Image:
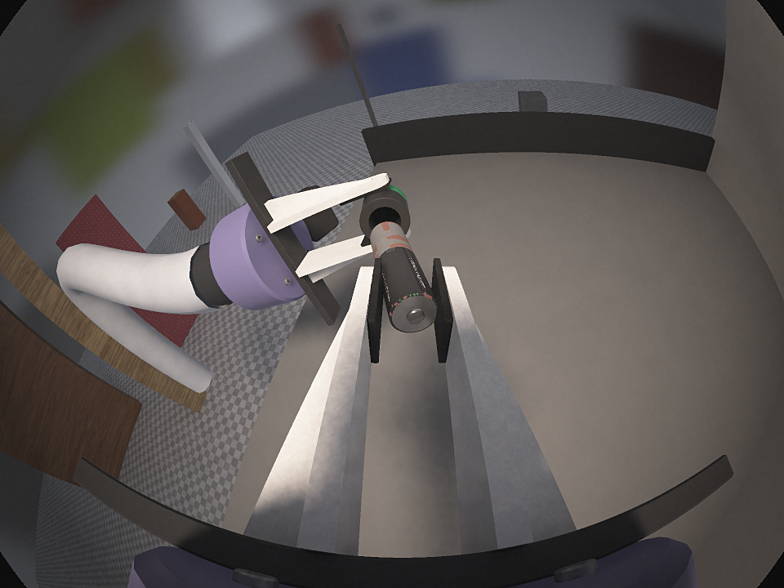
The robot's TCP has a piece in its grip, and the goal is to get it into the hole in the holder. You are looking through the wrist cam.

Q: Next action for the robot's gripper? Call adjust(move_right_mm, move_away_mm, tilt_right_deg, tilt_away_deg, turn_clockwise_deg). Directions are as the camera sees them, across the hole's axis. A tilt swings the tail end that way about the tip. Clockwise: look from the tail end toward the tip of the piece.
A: adjust(-1.0, 4.4, -9, 0, 0)
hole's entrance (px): [384, 222]
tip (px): [387, 237]
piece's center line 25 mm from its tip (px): [398, 268]
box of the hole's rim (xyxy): [368, 206, 401, 236]
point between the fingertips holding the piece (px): [407, 278]
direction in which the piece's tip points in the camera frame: [-0.17, -0.59, 0.79]
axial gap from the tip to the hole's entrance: 26.7 mm
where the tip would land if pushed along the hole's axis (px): [387, 213]
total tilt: 9°
